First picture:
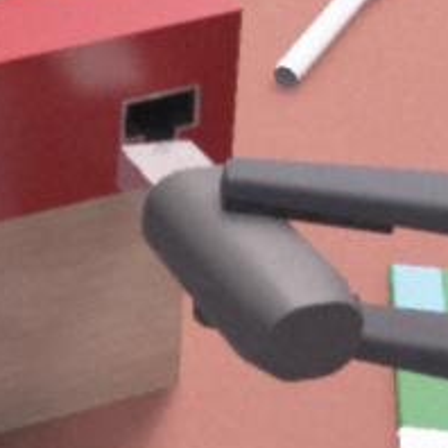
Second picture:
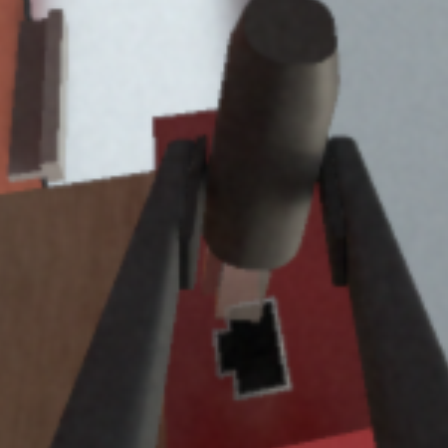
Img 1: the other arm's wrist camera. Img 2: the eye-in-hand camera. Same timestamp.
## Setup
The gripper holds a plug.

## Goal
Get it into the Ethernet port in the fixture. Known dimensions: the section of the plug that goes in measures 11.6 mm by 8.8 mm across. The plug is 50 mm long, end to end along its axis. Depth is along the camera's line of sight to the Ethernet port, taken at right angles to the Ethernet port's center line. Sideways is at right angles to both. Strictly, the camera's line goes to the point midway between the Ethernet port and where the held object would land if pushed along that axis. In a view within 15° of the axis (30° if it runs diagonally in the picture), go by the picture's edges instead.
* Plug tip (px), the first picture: (152, 162)
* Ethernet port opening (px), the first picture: (160, 113)
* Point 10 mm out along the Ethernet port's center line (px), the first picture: (186, 150)
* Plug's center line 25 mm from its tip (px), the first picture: (224, 242)
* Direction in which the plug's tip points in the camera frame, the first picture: [-0.29, -0.39, 0.87]
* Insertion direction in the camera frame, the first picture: [-0.30, -0.52, 0.80]
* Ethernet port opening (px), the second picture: (256, 345)
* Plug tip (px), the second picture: (237, 281)
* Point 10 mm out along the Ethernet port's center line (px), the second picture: (255, 306)
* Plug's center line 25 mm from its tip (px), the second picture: (261, 167)
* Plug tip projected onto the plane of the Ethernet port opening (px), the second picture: (238, 314)
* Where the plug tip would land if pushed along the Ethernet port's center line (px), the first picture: (130, 130)
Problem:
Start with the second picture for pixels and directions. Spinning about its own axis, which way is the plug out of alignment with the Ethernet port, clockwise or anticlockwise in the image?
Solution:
It's out clockwise.
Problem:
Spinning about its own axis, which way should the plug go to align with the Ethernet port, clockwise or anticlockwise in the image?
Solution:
It should go anticlockwise.
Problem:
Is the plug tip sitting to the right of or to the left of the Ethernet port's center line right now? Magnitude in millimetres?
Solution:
Left, 2.6 mm
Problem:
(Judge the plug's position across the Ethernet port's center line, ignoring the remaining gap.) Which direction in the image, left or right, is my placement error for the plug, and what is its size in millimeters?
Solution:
Left, 2.6 mm
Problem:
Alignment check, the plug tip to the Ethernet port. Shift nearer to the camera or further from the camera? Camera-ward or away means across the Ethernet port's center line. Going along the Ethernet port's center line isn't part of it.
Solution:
Nearer
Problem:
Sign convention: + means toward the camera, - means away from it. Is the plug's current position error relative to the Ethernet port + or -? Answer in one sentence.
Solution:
The error is -.
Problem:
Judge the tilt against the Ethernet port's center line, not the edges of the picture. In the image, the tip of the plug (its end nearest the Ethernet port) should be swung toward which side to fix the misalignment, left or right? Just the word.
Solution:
right
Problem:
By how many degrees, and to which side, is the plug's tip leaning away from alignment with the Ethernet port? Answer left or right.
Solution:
9 degrees, left
